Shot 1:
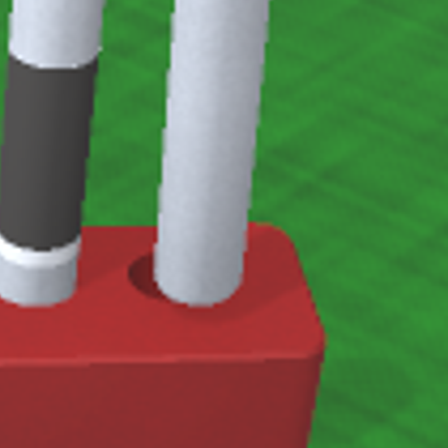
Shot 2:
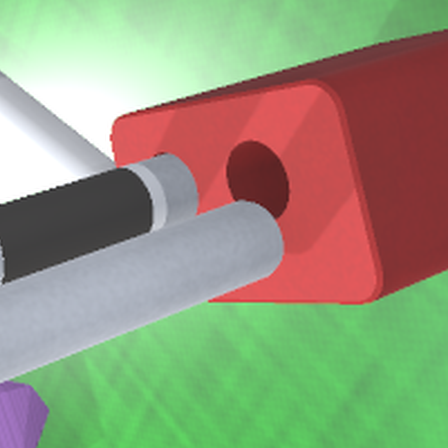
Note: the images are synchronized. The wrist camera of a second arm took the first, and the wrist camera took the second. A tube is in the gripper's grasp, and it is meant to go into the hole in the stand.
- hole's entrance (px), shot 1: (172, 276)
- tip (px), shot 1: (197, 282)
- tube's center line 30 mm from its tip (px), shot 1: (219, 26)
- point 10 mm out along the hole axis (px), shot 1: (183, 196)
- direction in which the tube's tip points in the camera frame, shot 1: [0.08, 0.75, 0.66]
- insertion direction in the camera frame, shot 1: [0.03, 0.76, 0.64]
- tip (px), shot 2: (256, 236)
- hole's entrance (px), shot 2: (257, 181)
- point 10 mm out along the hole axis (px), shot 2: (190, 203)
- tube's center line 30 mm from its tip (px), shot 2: (29, 322)
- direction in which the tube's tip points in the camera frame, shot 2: [0.86, -0.25, 0.45]
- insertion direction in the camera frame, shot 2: [0.84, -0.23, 0.49]
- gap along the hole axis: 3 mm
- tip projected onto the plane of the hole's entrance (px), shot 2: (277, 229)
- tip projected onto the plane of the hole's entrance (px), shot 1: (193, 307)

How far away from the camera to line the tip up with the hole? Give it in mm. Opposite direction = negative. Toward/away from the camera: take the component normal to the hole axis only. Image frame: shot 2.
0

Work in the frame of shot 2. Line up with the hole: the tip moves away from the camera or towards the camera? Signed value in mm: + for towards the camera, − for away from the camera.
0

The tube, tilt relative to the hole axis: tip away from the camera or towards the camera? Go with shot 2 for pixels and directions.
towards

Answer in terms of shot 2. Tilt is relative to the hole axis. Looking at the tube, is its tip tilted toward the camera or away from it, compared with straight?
toward
